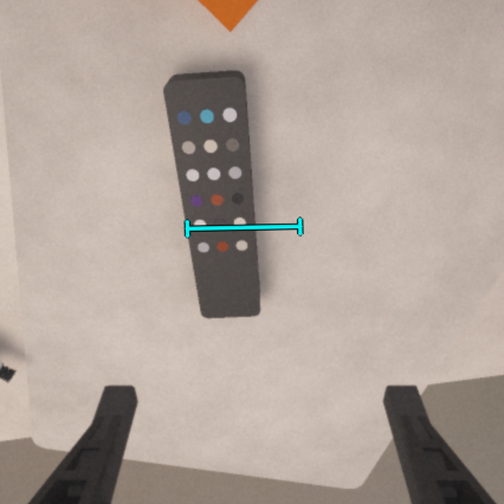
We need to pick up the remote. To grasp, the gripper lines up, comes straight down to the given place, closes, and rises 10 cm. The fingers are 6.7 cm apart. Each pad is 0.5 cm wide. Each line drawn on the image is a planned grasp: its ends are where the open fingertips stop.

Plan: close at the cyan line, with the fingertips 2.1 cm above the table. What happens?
The fingers miss it, and close on air.
